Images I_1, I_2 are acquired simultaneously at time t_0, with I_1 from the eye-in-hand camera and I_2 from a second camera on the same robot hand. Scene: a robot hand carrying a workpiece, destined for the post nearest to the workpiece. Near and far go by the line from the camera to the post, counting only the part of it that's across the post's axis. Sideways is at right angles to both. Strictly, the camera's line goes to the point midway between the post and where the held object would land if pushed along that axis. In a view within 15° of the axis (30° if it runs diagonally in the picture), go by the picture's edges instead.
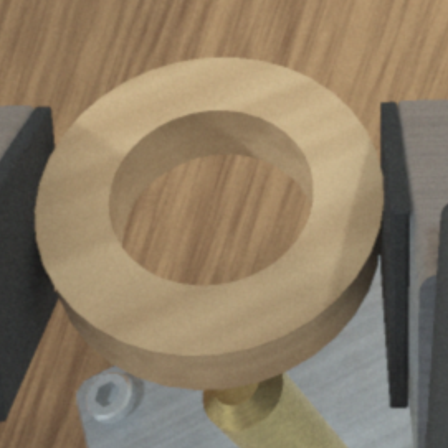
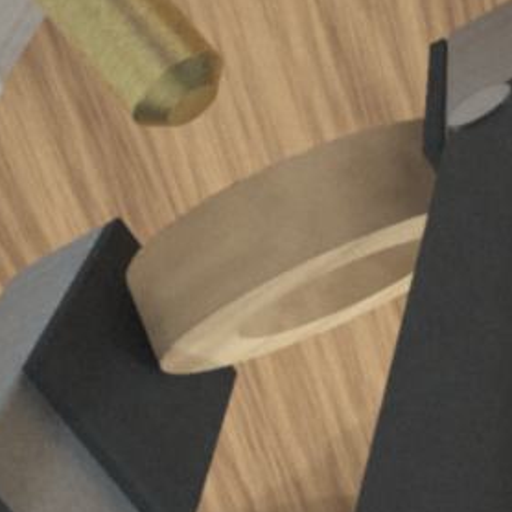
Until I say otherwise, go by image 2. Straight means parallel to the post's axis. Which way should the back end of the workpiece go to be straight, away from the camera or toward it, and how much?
Toward the camera, 3 degrees.
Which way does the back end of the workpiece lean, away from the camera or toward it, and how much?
Away from the camera, 3 degrees.
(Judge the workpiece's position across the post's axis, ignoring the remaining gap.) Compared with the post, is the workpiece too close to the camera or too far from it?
Too far
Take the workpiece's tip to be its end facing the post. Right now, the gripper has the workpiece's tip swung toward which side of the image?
Right
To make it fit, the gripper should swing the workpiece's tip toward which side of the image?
Left
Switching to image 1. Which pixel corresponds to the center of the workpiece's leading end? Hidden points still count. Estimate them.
(219, 235)
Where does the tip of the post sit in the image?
(236, 381)
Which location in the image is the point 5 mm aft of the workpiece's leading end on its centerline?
(215, 209)
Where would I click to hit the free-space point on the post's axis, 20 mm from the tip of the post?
(153, 293)
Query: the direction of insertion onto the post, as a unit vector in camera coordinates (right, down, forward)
[0.22, 0.60, 0.77]
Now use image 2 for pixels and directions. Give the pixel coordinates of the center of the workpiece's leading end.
(307, 205)
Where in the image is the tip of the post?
(192, 105)
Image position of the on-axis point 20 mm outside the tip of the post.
(348, 289)
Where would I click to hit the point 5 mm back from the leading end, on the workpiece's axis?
(329, 256)
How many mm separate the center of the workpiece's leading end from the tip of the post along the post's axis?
9 mm
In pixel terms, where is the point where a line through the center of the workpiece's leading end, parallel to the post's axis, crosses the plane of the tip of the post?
(244, 131)
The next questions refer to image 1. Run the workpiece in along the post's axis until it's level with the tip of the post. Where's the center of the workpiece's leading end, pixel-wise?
(251, 276)
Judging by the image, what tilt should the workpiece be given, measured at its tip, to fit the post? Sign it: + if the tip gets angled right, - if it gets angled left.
12°
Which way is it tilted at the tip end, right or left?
left
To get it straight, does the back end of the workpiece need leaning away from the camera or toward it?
Away from the camera
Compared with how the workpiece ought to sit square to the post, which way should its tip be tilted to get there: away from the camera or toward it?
Toward it
